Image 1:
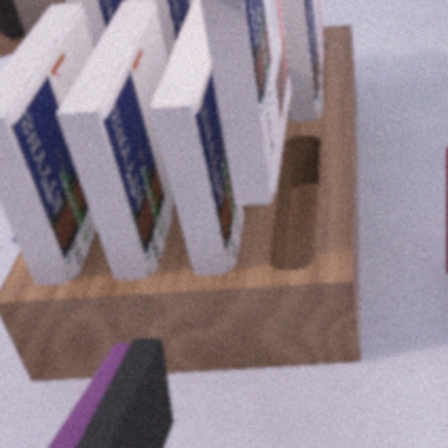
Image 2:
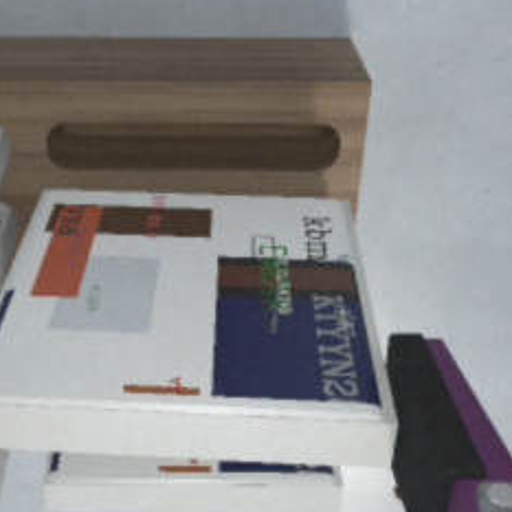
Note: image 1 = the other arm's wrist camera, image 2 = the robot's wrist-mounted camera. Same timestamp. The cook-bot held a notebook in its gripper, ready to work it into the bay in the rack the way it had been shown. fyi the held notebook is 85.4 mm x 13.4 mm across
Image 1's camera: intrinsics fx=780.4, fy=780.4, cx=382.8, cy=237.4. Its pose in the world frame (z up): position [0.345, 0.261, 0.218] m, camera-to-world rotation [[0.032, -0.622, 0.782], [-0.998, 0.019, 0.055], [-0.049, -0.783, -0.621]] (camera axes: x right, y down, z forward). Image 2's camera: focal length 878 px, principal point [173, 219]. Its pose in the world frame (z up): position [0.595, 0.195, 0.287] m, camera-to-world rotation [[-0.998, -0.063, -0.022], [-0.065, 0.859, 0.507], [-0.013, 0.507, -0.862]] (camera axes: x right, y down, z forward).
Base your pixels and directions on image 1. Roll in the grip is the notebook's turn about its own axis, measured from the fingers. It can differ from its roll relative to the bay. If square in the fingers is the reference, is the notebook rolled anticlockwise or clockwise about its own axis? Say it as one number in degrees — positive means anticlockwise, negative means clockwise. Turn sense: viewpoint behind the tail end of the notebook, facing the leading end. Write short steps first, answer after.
Across its leading end, its midline runs from [250, 140] to [281, 139]
Square in the fingers, that would run from [250, 140] to [281, 139]
So it's rolled about 0°
=> 0

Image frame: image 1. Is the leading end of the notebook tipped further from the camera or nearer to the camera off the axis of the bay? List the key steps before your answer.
If it were straight, the notebook would be seen about 60° from end-on
It's seen about 63° from end-on
Its tail end leans 63 - 60 = 3° further from the camera, so its leading end points nearer to the camera
=> nearer

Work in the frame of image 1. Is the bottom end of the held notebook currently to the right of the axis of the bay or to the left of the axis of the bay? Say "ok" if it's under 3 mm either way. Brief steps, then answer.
Leading end at [265, 139], bay at [297, 195]
Gap along the axis ≈ 24.7 mm
Pushed straight in, it lands at [275, 196]
Its miss has a component of 22.2 px to the left
Scale that way ≈ 2.66 px/mm
Offset = 22.2 / 2.66 = 8.3 mm
=> left
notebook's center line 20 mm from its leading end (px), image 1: [258, 88]
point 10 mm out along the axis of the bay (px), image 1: [294, 172]
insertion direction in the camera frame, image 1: [0.05, 0.78, 0.62]
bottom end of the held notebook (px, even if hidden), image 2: [192, 213]
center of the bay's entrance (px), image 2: [193, 147]
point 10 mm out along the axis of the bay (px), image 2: [193, 162]
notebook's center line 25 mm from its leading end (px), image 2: [187, 261]
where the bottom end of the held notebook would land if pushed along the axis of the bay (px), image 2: [192, 172]
